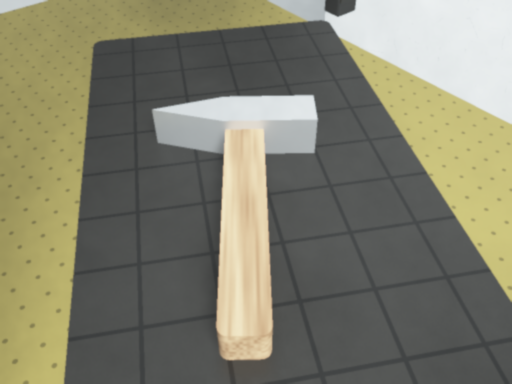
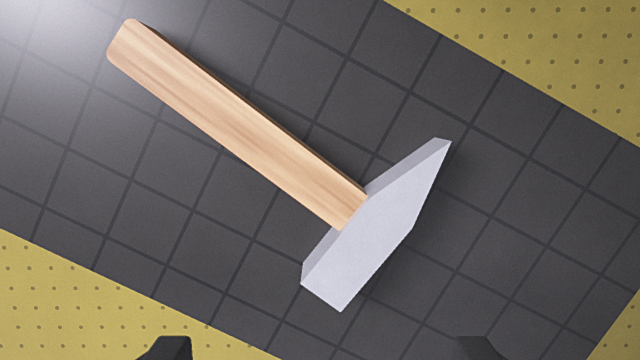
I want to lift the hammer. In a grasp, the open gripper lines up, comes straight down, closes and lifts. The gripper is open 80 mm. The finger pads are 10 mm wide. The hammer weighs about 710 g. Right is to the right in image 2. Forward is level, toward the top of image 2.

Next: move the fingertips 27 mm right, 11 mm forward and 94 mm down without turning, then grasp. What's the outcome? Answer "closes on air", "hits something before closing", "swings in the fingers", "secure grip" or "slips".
closes on air

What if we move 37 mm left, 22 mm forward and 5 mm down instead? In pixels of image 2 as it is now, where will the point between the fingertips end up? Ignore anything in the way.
[202, 281]

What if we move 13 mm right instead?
[363, 354]

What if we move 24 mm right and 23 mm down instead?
[386, 312]

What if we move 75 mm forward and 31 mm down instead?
[321, 108]

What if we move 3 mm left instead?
[312, 354]

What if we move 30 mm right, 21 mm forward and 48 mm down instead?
[392, 237]

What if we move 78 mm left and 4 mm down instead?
[79, 344]
